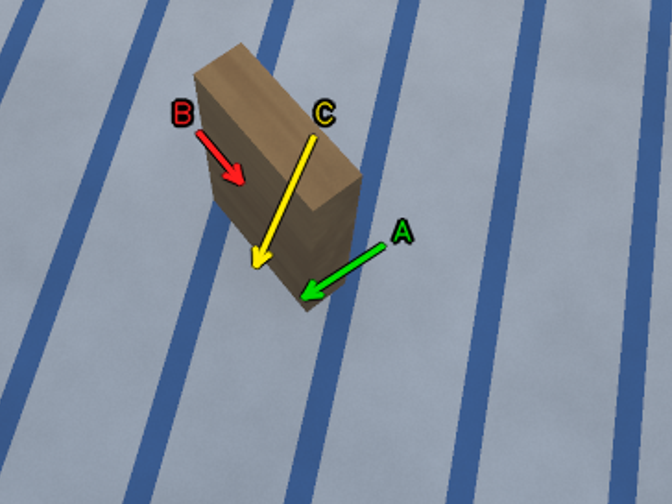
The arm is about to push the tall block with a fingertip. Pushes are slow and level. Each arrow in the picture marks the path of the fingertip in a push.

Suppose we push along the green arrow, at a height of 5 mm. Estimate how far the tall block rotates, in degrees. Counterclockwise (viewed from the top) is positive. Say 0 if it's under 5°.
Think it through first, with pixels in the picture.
The push goes from [382, 245] to [304, 296].
In the picture, it goes mostly left.
The center of mass is at [276, 189]. Projected to the push's height, it's at [277, 234].
The push's line passes below the center of mass.
Pushing left, below the center of mass, turns it clockwise.
Answer: -39
